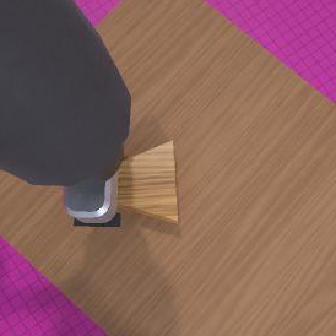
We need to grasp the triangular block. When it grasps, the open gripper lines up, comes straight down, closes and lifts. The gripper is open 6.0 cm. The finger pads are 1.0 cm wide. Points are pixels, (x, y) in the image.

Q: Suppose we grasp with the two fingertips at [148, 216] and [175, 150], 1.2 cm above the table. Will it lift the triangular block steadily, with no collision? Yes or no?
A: No
